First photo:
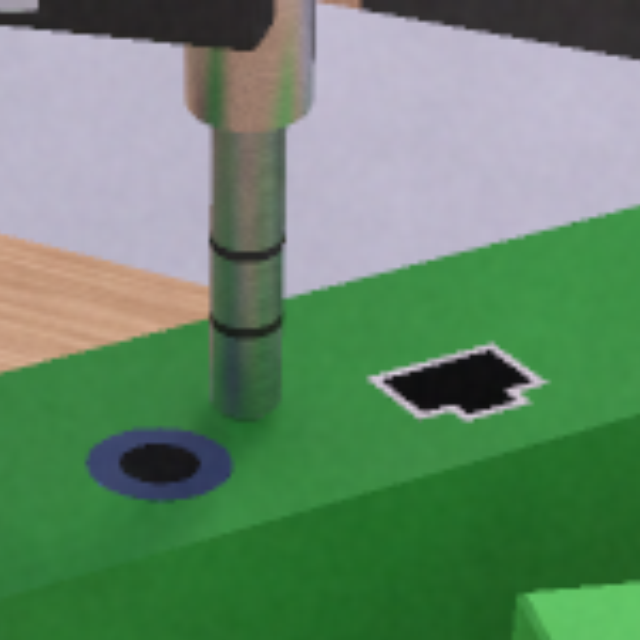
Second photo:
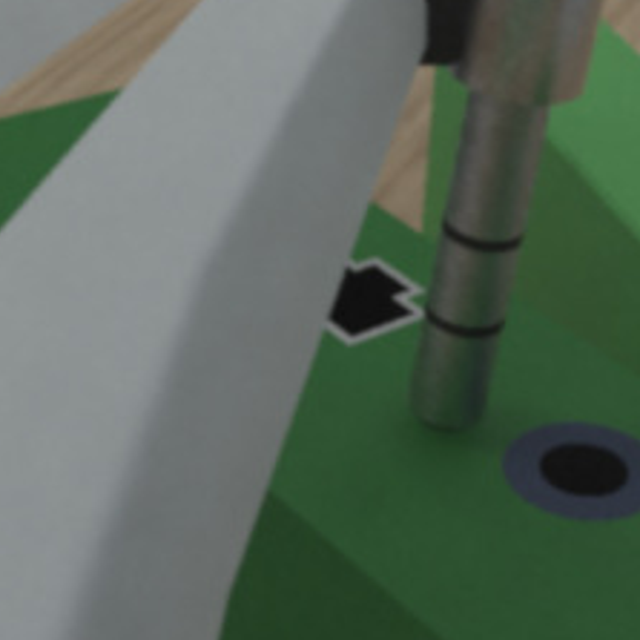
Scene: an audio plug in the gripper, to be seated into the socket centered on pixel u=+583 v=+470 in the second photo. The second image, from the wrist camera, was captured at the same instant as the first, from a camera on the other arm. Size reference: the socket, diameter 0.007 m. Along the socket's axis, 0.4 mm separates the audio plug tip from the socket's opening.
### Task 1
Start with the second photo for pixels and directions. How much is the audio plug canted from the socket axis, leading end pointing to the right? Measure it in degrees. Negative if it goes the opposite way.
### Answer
-6
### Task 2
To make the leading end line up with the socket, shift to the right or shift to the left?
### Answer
right
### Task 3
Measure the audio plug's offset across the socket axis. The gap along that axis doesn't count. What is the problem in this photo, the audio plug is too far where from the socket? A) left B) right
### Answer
A
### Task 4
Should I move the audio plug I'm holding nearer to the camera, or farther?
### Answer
I should move it nearer.
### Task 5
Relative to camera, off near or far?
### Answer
Far
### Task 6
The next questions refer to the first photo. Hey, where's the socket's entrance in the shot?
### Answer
(159, 464)
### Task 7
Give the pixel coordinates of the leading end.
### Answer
(245, 406)
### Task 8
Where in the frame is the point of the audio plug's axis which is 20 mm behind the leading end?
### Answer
(247, 206)
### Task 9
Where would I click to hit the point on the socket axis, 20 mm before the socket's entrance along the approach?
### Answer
(164, 249)
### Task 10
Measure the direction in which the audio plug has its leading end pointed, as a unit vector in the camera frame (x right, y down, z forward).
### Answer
[0.02, 0.70, 0.71]
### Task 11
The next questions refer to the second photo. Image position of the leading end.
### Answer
(443, 414)
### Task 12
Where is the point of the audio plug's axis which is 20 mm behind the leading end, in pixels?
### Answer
(490, 190)
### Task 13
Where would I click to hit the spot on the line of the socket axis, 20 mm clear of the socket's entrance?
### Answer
(610, 237)
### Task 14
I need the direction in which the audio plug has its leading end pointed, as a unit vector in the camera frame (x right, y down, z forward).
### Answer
[-0.20, 0.94, 0.29]
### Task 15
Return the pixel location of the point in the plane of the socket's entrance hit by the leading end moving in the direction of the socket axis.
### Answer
(443, 418)
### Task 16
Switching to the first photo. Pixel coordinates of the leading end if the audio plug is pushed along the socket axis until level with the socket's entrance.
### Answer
(245, 410)
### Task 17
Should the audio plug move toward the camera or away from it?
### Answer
toward
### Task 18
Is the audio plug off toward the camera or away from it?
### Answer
away
